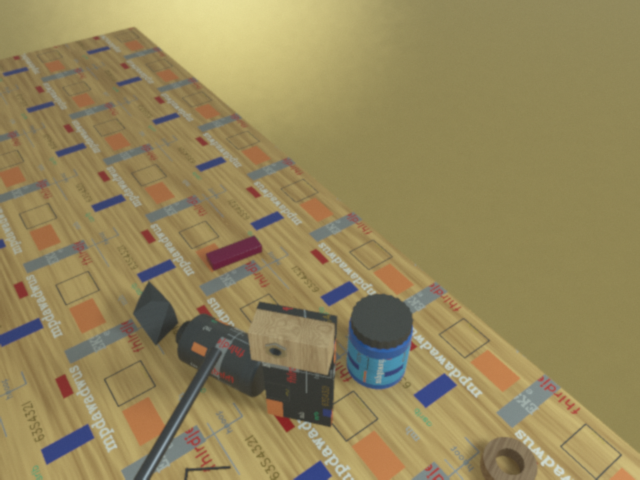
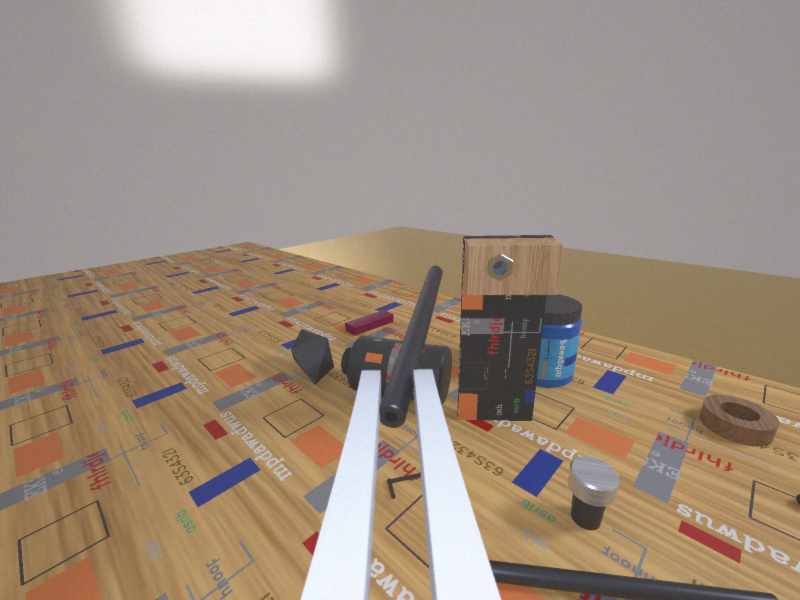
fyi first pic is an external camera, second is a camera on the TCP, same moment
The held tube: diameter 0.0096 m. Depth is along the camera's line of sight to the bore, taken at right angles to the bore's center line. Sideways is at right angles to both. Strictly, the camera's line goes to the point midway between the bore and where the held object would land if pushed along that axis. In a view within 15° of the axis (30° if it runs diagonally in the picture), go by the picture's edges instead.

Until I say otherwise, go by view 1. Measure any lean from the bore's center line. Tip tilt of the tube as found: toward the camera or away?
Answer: As found, the tip is tilted 6.0° toward the camera.

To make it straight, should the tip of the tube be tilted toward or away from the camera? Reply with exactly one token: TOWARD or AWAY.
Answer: AWAY

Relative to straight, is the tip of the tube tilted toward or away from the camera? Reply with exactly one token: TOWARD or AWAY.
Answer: TOWARD

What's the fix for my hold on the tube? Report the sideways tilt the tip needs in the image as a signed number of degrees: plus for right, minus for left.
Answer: -6.2°

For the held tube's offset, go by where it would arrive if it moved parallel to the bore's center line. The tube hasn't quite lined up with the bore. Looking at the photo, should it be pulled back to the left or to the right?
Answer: It should be pulled back to the right.
